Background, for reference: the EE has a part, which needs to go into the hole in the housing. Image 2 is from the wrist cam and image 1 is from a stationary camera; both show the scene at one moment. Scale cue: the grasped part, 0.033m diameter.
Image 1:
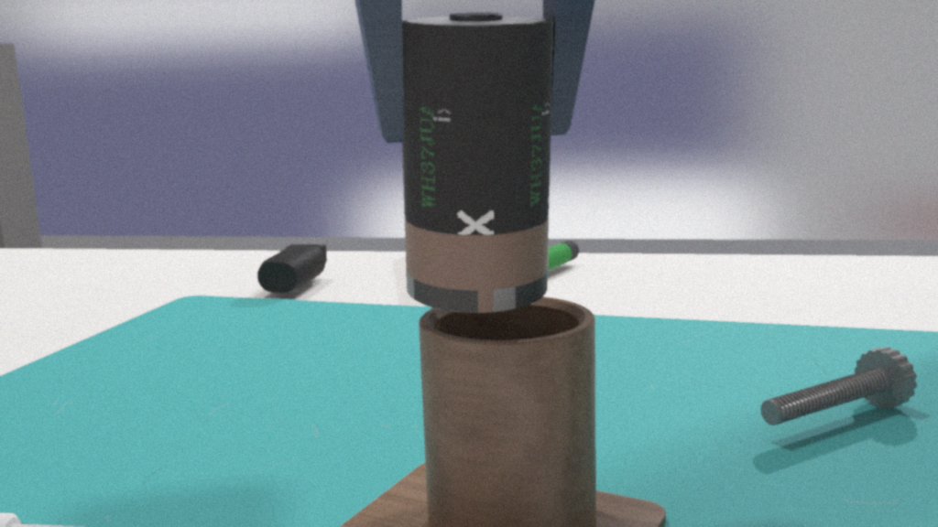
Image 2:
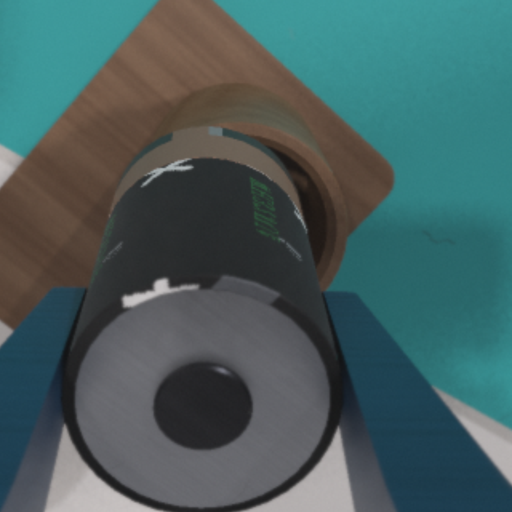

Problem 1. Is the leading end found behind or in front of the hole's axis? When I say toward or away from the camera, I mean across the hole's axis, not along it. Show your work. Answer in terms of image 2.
Image 2: leading end at (206, 216), hole at (238, 232)
Image 1: leading end at (477, 288), hole at (506, 316)
Let g be the gap along the axis, d the offset away from image 2's camera, and s the offset to the right in image 2
s ≈ -5.6 mm
In image 2 it looks -3.2 mm out along the axis: 0.29 g + 0.96 d + 0.05 s = -3.2
In image 1 it looks 6.7 mm out along the axis: 0.96 g - 0.26 d + 0.08 s = 6.7
Solving: g = 6.1 mm, d = -4.9 mm
Final answer: in front
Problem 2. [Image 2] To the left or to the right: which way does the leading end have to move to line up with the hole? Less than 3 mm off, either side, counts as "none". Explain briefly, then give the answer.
Leading end at (206, 216), hole at (238, 232)
Gap along the axis ≈ 6.1 mm
Pushed straight in, it lands at (207, 207)
Its miss has a component of 30.5 px to the left
Scale that way ≈ 5.45 px/mm
Offset = 30.5 / 5.45 = 5.6 mm
Final answer: right
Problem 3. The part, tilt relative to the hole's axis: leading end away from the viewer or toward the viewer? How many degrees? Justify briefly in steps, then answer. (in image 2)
If it were straight, the part would be seen about 16° from end-on
It's seen about 21° from end-on
Its tail end leans 21 - 16 = 5° away from the viewer, so its leading end points toward the viewer
Final answer: toward, 5 deg
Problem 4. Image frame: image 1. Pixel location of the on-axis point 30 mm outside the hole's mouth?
(503, 188)
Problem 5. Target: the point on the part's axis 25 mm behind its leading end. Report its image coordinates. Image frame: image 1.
(476, 184)
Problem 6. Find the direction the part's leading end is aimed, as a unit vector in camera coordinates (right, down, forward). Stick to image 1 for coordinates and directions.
[0.01, 0.95, 0.31]
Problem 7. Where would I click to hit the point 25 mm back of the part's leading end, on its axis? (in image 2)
(205, 275)
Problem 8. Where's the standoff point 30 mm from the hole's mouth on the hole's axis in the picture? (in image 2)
(241, 287)
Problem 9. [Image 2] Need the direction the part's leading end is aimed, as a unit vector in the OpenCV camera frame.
[-0.04, -0.38, 0.92]
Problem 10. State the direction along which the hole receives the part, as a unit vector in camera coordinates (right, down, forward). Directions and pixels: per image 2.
[-0.04, -0.29, 0.96]
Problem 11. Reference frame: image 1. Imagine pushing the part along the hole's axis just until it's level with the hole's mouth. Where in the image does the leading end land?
(477, 313)
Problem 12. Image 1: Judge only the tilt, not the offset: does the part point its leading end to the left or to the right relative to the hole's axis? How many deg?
left, 2 deg
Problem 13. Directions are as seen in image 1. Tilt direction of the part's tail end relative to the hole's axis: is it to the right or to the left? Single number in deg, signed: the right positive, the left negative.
2
